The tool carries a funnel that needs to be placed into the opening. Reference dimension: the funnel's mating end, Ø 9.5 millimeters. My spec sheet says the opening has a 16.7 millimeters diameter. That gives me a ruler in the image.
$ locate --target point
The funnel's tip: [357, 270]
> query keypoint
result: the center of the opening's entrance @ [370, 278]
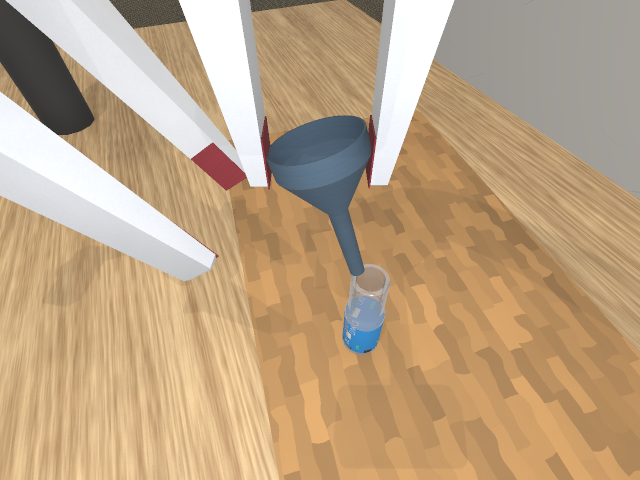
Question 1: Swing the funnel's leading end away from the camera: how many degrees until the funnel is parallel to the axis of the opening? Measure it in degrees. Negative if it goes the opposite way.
8
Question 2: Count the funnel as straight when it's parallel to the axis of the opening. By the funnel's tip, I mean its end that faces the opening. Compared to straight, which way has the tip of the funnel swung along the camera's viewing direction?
Toward the camera
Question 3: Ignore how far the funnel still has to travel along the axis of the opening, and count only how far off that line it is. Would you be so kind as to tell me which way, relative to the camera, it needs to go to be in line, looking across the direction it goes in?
Away from the camera
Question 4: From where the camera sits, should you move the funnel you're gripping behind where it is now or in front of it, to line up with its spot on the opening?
Behind
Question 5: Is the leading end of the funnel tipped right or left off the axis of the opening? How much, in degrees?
Right, 18°
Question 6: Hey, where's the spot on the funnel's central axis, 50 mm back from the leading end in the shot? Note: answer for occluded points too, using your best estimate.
[330, 188]
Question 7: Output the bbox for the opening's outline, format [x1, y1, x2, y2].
[355, 266, 385, 291]
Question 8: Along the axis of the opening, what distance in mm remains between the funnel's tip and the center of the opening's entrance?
15.6 mm
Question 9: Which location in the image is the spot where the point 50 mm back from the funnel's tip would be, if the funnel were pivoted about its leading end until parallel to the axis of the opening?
[366, 197]
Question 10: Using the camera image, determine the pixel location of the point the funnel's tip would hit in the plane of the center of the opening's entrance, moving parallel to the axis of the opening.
[355, 287]
